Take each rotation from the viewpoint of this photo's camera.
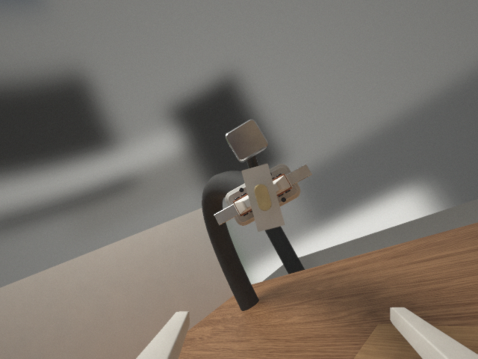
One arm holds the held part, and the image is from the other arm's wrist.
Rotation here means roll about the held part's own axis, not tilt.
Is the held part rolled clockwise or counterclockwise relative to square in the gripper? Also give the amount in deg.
clockwise, 14°
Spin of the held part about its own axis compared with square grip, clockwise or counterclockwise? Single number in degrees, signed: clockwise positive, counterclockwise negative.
14
